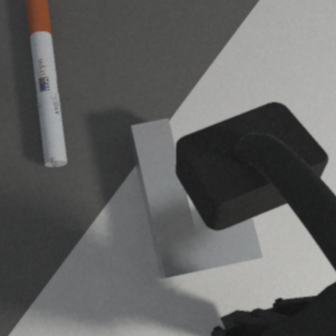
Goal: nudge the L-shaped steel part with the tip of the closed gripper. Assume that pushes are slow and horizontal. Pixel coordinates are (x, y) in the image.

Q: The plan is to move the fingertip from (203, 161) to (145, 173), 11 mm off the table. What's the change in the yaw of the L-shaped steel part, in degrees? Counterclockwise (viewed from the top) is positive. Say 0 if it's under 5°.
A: 33

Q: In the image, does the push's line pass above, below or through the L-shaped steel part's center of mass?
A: Above it

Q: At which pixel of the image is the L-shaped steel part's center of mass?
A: (180, 211)

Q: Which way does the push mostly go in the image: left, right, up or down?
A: left
